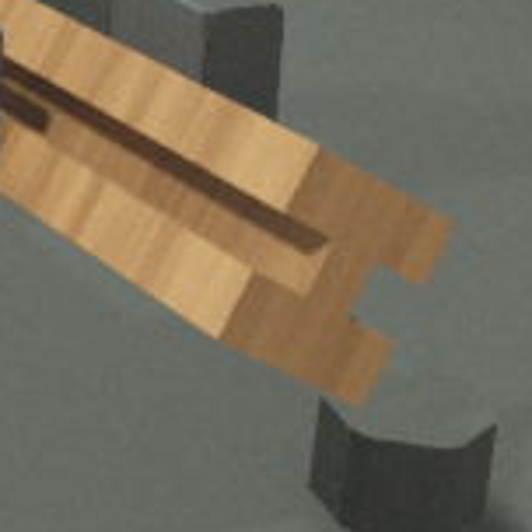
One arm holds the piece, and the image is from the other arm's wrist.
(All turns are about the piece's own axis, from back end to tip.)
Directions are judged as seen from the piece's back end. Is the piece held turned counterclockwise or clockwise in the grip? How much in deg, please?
Counterclockwise, 30.0 degrees
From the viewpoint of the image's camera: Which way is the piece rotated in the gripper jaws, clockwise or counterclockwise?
Clockwise
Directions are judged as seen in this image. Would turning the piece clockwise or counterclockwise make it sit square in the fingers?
Counterclockwise
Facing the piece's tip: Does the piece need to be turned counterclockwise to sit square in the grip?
Yes
